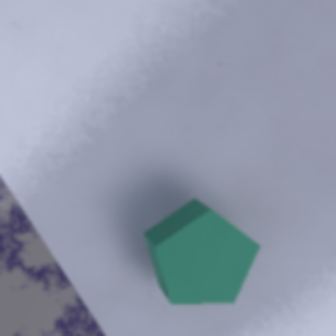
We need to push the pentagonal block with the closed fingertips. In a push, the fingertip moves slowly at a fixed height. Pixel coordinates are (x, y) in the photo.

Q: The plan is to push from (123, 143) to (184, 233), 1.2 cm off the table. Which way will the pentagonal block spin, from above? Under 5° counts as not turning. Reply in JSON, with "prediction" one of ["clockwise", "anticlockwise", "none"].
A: {"prediction": "none"}
